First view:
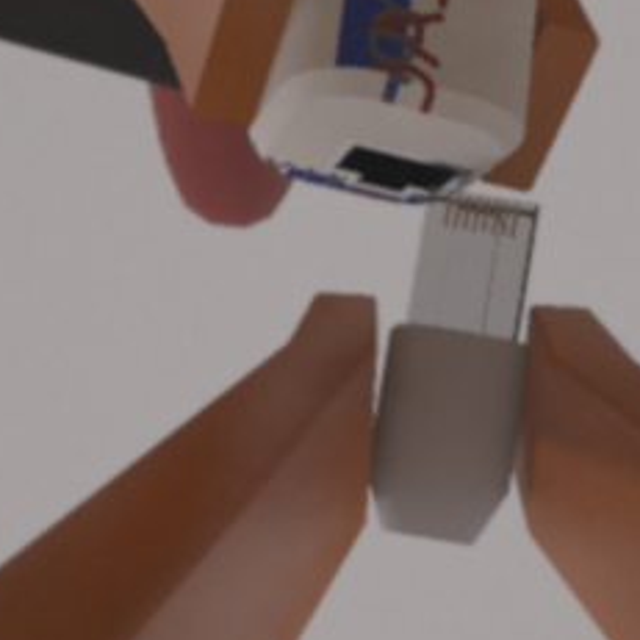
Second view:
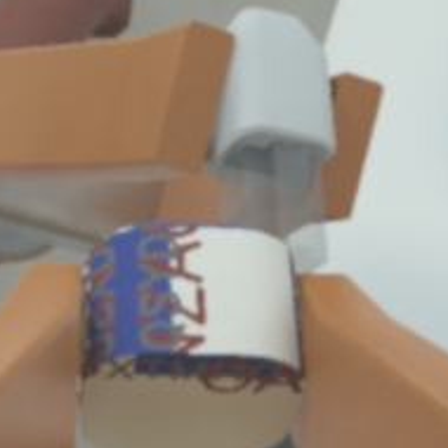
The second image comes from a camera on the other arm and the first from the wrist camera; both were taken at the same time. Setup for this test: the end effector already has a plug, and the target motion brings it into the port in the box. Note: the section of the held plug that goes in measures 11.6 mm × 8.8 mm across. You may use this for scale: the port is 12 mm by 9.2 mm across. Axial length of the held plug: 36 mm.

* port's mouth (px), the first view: [396, 169]
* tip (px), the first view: [482, 202]
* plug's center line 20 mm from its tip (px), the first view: [451, 386]
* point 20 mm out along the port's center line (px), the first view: [376, 350]
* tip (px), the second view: [275, 265]
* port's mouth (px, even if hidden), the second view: [207, 267]
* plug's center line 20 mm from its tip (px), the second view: [267, 130]
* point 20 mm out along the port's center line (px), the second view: [201, 143]
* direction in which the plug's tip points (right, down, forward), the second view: [0.00, 0.93, -0.38]
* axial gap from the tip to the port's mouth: 2.3 mm
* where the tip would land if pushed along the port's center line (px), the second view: [277, 280]
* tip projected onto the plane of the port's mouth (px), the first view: [484, 181]
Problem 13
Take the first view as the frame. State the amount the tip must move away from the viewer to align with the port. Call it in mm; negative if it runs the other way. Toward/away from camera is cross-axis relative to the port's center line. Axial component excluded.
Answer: -1.0
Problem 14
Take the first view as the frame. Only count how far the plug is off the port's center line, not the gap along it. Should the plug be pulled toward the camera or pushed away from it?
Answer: pulled
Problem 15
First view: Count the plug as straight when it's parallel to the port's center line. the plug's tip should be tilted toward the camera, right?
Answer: no
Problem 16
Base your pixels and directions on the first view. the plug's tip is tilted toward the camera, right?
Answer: yes
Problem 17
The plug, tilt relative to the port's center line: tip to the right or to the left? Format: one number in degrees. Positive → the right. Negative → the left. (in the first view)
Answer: 3.5
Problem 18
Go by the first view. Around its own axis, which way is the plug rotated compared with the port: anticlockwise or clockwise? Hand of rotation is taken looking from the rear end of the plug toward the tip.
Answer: anticlockwise
